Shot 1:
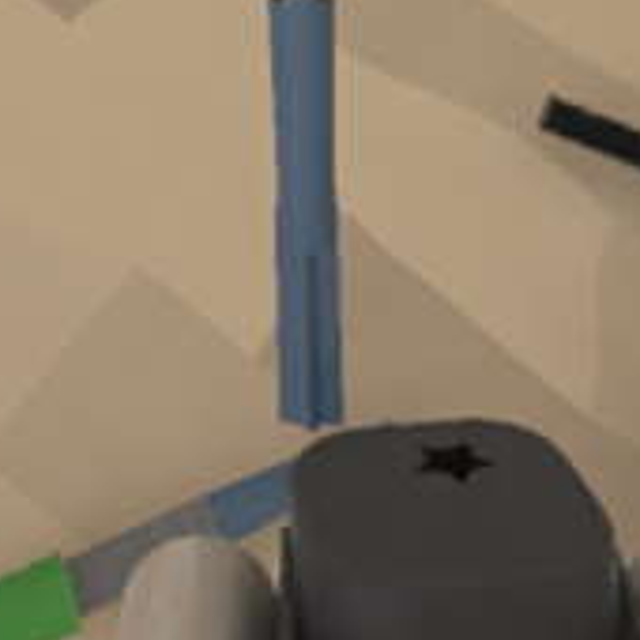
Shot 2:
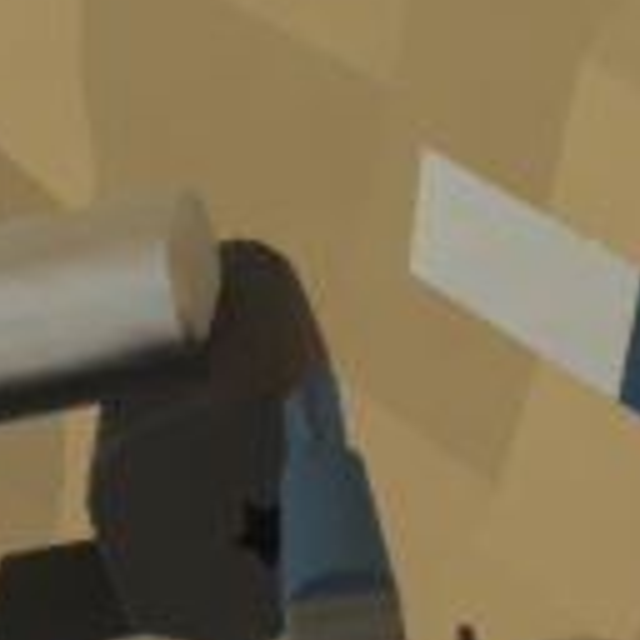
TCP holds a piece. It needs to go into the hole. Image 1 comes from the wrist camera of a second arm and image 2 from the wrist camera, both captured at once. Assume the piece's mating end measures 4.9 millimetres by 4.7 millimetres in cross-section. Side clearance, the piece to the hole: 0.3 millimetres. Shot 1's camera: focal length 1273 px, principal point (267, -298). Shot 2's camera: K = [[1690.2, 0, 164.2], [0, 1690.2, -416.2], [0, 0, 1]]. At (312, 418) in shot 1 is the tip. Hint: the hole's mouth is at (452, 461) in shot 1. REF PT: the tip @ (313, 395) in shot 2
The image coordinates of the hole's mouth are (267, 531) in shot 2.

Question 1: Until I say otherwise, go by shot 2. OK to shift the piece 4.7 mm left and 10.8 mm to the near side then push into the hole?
No. That move goes the wrong way. Roll the piece 12.7 degrees counterclockwise, as seen from its tail end. Move the piece 4.7 mm left and 10.8 mm to the far side. Then slide it straight in.

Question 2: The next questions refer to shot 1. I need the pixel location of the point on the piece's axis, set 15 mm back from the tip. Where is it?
(307, 214)

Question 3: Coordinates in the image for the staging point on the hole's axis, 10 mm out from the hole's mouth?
(446, 314)

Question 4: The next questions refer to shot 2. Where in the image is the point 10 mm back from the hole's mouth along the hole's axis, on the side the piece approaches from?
(270, 599)

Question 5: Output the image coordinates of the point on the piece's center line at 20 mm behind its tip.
(330, 519)

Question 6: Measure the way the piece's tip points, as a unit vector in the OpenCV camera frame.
[0.03, 0.04, 1.00]

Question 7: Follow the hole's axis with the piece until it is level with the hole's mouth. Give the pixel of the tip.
(313, 394)

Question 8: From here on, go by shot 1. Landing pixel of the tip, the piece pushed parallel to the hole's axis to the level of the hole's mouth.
(312, 421)
